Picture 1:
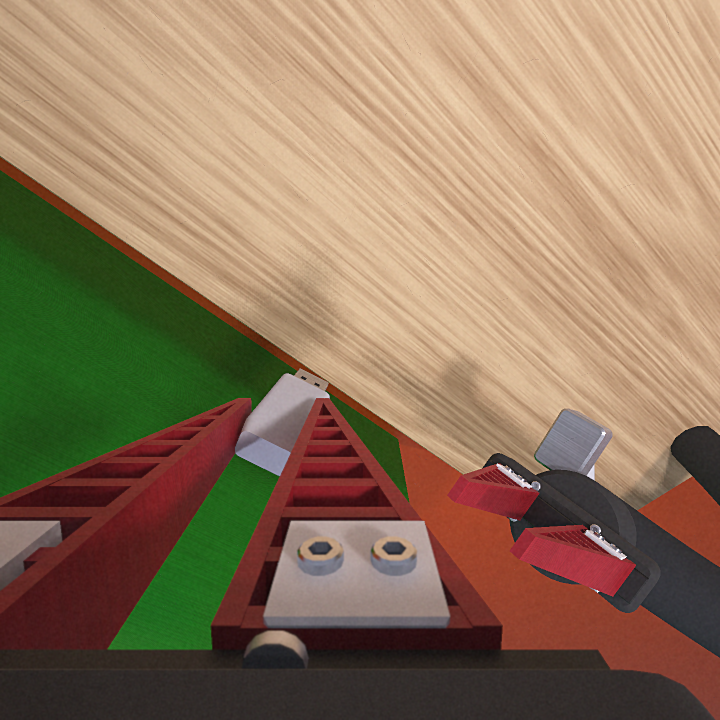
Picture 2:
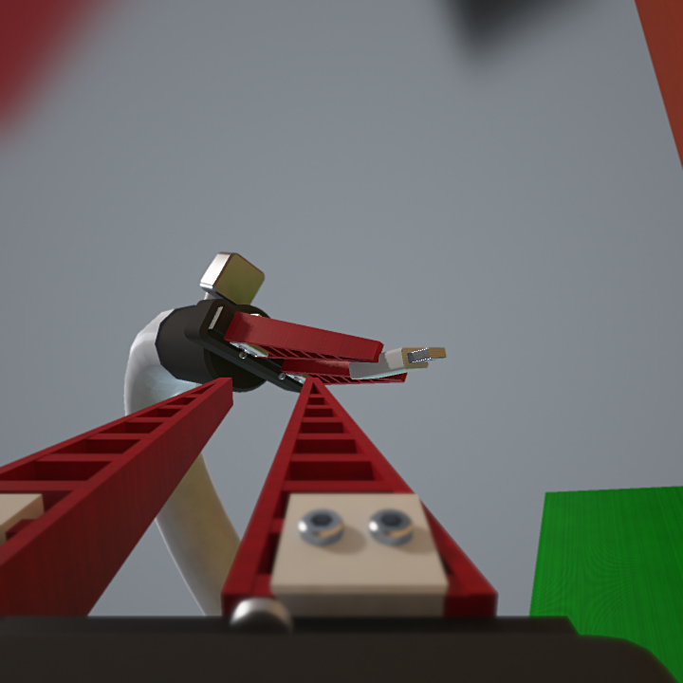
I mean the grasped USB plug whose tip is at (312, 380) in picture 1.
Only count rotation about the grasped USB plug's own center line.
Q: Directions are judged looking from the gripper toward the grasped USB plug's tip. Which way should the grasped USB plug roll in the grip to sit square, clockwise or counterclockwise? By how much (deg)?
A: 25° counterclockwise
